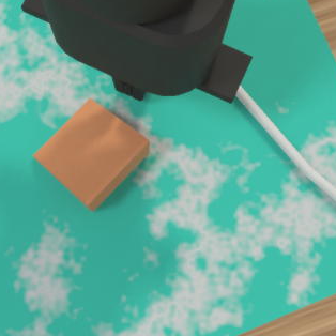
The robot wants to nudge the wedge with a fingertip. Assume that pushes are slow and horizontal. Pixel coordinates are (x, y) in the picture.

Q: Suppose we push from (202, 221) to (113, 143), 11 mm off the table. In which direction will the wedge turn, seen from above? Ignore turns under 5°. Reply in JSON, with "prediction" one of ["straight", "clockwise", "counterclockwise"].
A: {"prediction": "counterclockwise"}
